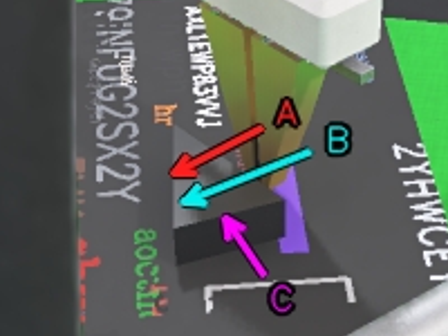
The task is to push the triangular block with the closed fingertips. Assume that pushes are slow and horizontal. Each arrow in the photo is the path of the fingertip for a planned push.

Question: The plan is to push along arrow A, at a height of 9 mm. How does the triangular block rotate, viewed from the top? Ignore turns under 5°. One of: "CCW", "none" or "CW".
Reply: CCW
